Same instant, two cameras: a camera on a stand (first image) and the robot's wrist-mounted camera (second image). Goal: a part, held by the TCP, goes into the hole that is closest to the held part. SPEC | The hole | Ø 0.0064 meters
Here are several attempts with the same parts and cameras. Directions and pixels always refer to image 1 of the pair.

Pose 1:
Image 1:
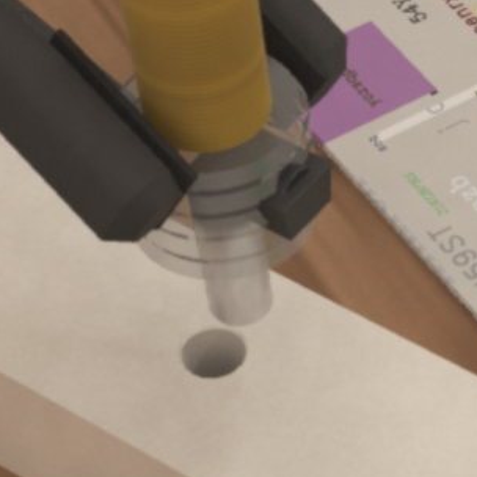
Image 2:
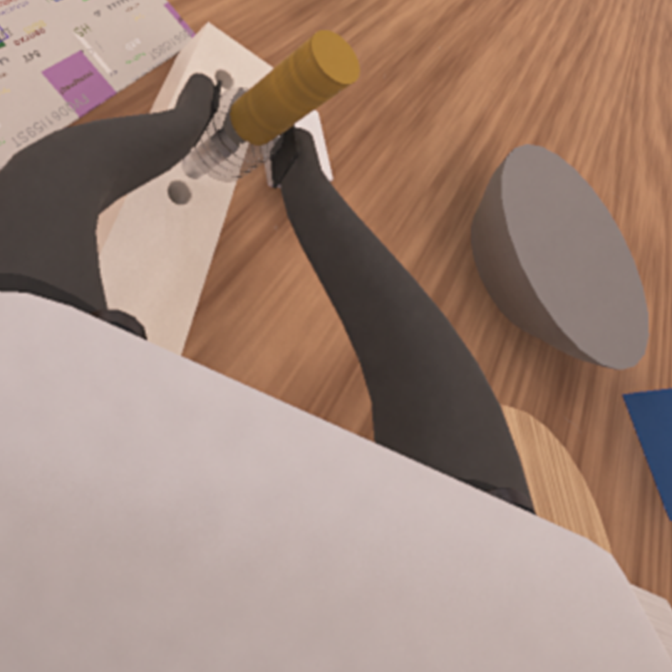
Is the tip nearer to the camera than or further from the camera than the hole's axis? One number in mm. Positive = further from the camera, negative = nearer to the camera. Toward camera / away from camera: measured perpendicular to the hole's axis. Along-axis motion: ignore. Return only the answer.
-1.0
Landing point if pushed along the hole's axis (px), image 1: [249, 352]

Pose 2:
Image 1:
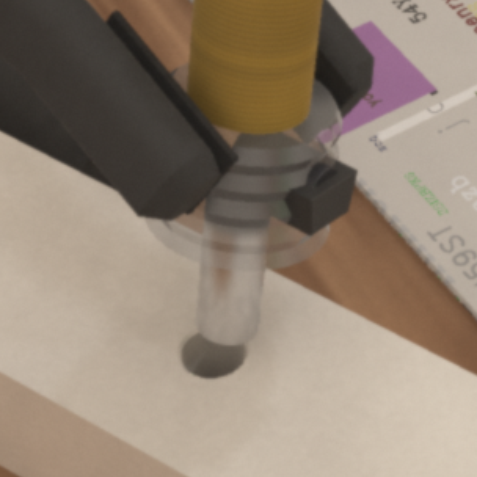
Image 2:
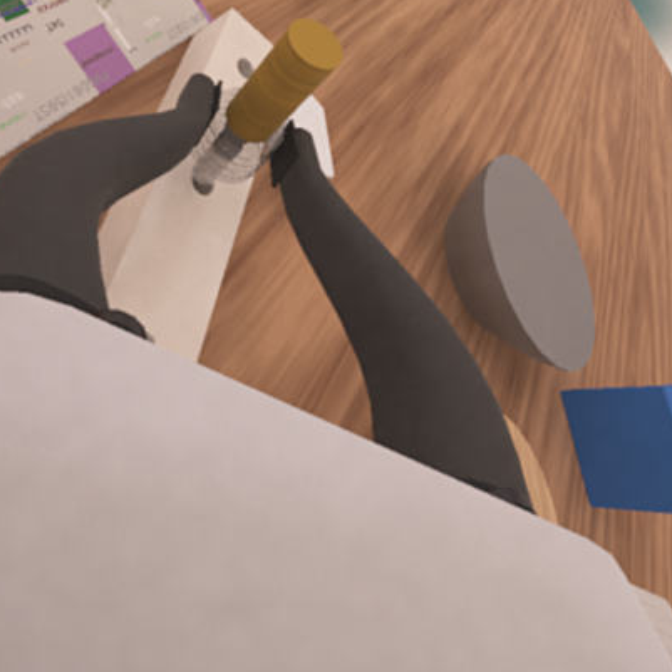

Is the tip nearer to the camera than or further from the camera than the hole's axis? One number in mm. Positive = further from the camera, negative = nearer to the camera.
1.0
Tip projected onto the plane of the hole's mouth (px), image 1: [229, 340]

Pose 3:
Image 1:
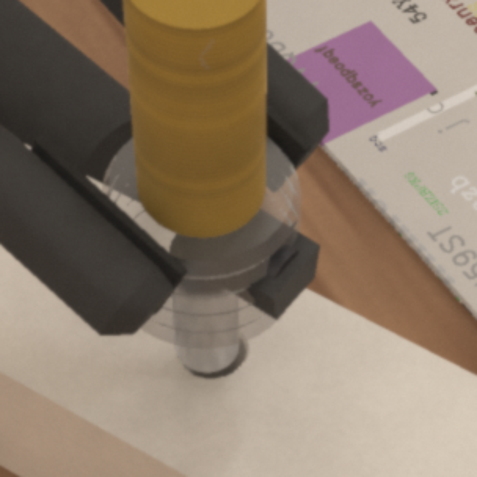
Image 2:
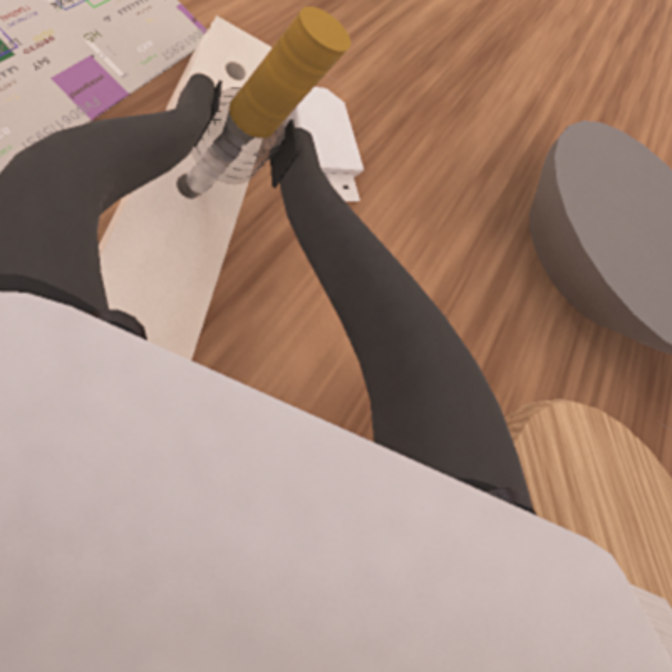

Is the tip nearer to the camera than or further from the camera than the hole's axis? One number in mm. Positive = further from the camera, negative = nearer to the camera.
-1.1
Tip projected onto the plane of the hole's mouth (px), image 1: [209, 360]

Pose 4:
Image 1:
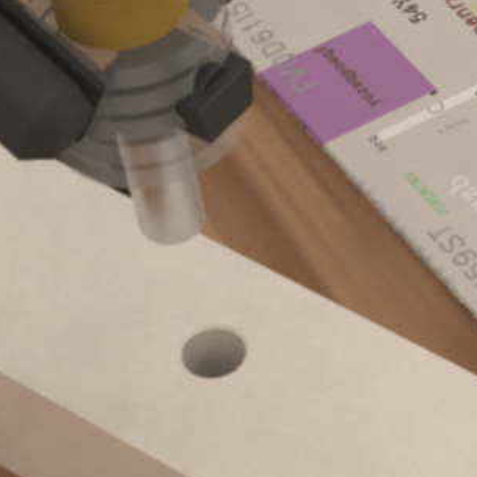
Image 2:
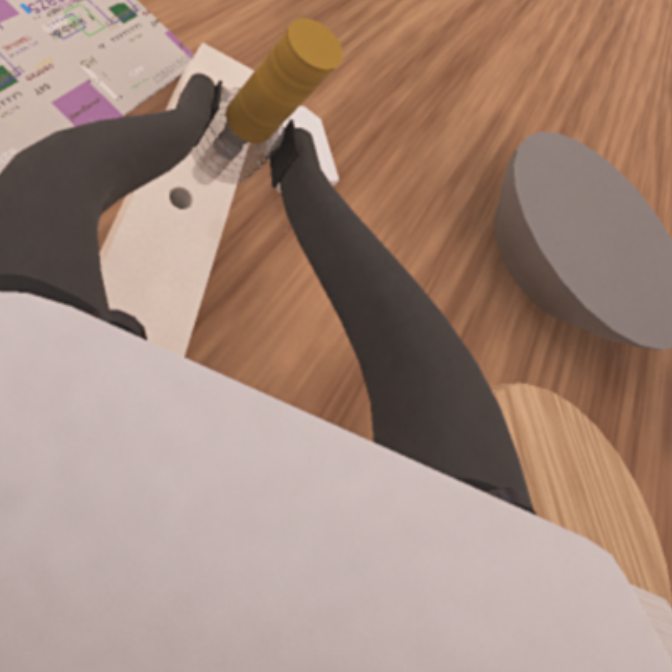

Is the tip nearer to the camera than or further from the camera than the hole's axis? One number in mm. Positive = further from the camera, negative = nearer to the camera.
1.7
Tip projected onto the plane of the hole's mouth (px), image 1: [196, 340]

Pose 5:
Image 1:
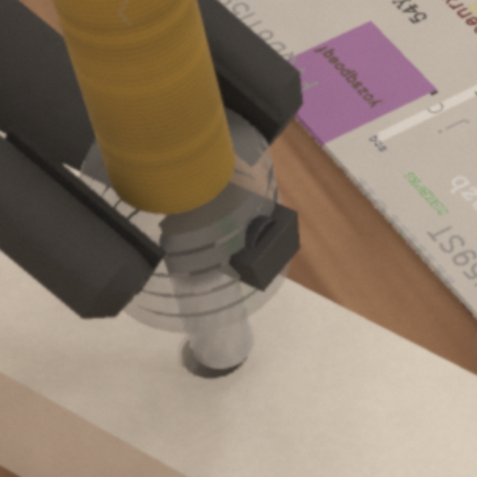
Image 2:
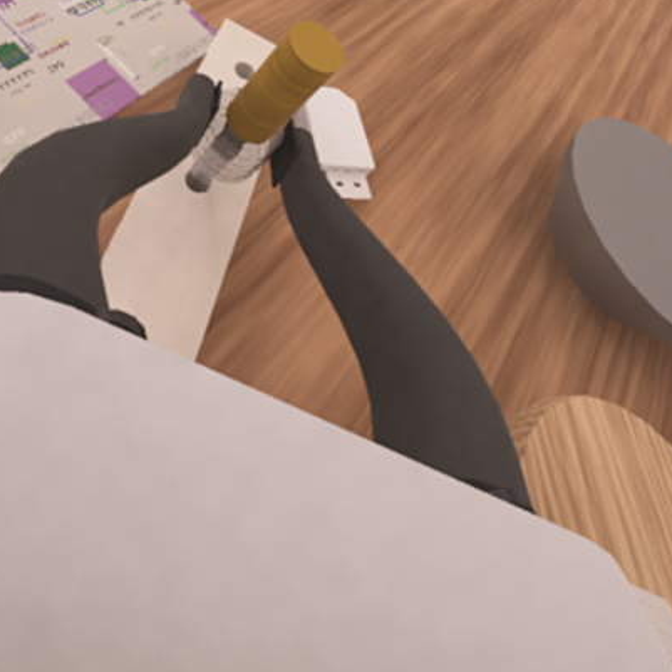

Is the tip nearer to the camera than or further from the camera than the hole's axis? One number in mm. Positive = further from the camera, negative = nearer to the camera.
-1.0
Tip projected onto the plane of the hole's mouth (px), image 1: [225, 357]

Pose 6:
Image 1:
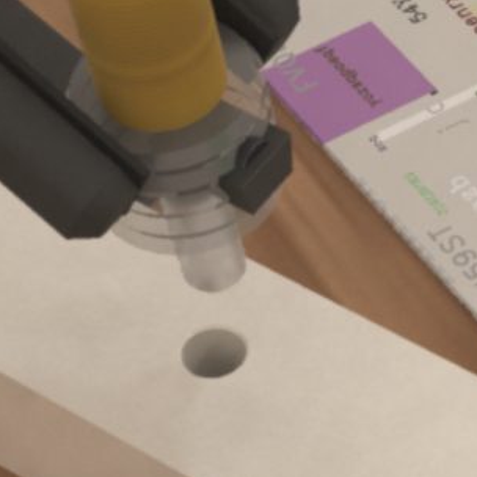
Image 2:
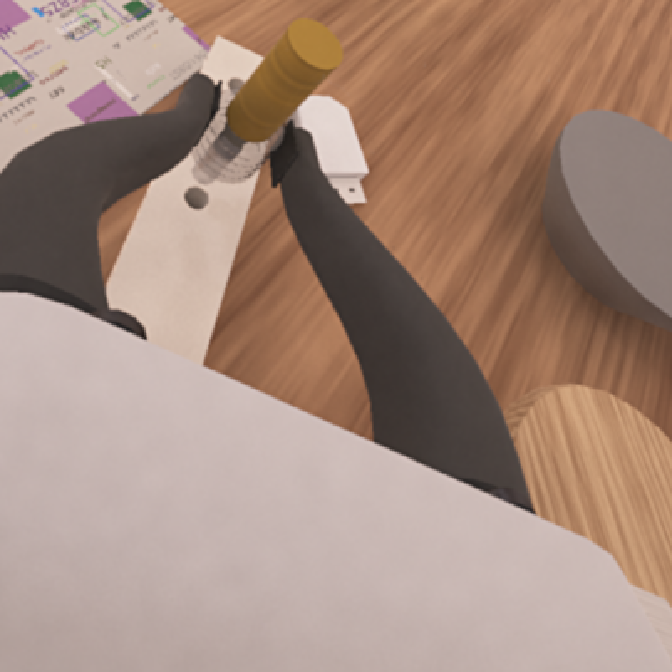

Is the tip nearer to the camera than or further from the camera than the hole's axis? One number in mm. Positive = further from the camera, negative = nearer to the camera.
1.1
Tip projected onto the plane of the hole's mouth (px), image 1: [228, 340]
